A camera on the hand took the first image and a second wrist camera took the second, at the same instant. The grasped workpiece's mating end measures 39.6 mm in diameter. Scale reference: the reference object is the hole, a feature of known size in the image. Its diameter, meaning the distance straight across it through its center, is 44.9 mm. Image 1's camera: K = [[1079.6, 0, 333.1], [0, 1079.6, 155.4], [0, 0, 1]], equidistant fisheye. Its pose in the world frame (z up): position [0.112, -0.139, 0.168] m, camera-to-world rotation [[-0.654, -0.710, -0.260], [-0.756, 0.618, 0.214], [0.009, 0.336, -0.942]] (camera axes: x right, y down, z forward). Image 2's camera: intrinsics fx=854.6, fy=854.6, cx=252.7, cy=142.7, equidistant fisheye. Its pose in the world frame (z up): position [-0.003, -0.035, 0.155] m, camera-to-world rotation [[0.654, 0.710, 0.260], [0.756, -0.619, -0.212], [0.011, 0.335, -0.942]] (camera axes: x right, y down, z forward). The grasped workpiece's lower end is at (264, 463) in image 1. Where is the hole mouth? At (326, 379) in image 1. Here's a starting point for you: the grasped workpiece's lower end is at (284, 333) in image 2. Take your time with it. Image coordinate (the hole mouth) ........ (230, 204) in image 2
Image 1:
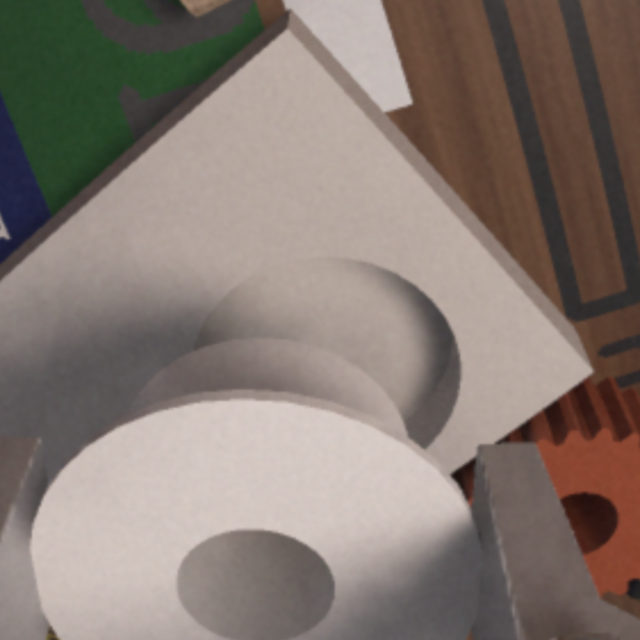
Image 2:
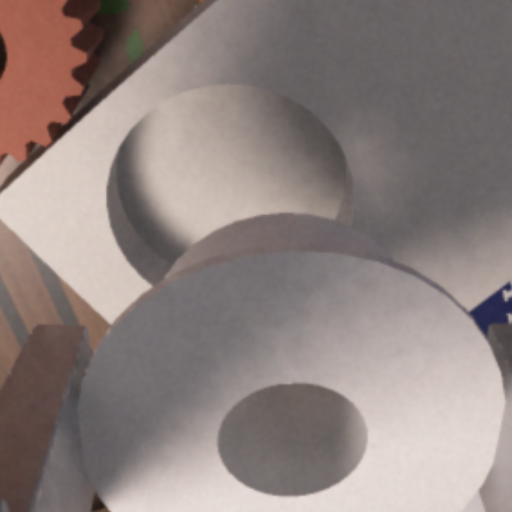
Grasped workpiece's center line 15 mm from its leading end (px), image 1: (259, 533)
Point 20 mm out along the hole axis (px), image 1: (326, 448)
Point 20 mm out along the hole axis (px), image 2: (228, 255)
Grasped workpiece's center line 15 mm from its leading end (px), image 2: (288, 393)
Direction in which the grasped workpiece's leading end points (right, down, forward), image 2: [-0.01, -0.33, 0.94]
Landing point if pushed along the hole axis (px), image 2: (276, 237)
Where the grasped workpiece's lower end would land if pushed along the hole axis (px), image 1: (274, 345)
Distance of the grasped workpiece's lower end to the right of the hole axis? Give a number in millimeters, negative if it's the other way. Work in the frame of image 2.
8.2
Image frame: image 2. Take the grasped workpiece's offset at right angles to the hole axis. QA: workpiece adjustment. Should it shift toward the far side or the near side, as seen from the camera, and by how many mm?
Near side, 6.8 mm
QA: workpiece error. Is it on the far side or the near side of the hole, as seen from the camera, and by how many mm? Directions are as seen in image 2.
Far side, 6.8 mm
